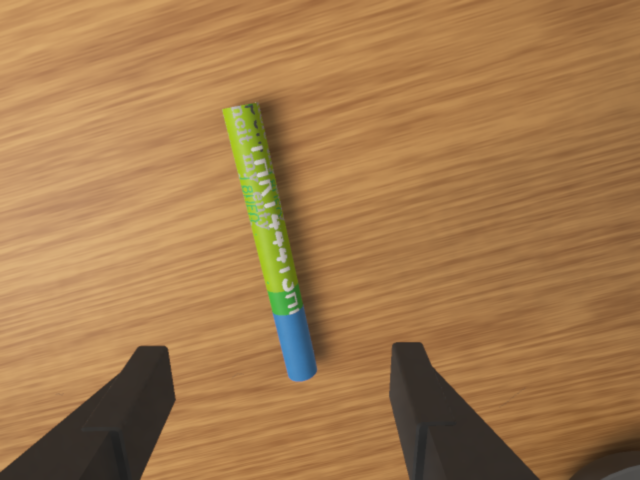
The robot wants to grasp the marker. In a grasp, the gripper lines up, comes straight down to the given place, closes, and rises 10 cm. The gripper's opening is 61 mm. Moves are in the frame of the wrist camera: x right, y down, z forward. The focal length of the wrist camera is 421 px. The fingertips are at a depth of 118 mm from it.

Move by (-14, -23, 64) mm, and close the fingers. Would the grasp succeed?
No

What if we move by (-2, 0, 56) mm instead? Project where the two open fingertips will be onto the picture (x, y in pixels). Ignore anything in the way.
(216, 330) and (363, 328)

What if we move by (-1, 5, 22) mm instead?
(192, 366) and (376, 364)
